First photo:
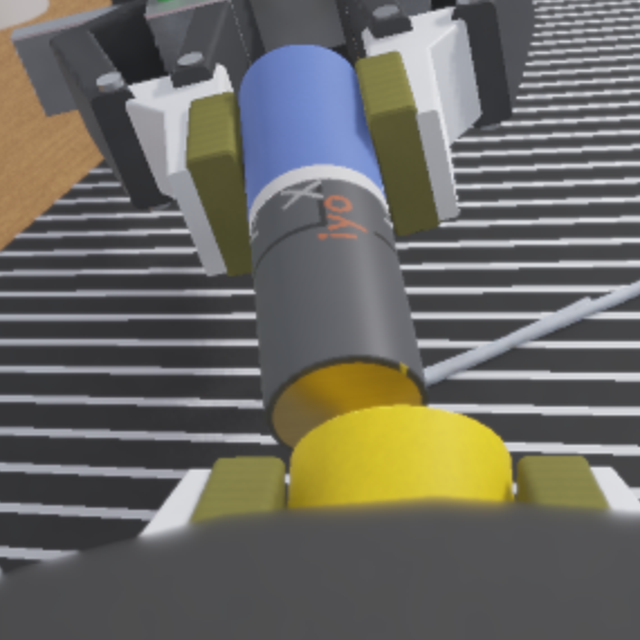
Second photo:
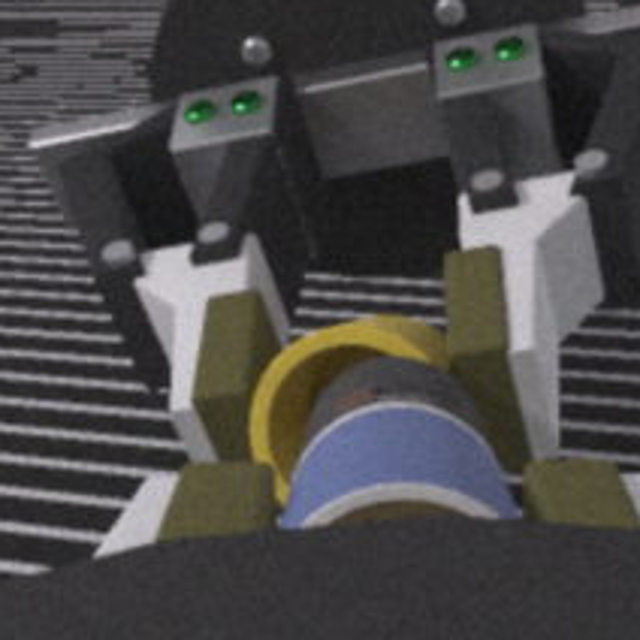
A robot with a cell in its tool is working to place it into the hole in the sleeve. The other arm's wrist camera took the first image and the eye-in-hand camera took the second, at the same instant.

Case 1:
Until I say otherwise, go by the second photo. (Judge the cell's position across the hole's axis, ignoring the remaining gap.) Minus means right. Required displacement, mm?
6.8 mm
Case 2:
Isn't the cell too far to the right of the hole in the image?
Yes
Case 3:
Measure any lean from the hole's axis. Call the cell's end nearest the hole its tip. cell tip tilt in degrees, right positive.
-9
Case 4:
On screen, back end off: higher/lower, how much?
Lower, 3°
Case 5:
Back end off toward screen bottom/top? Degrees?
Toward screen bottom, 3°
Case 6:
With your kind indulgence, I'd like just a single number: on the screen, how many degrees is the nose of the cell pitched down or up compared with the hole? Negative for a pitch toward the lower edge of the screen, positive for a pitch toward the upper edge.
+3°
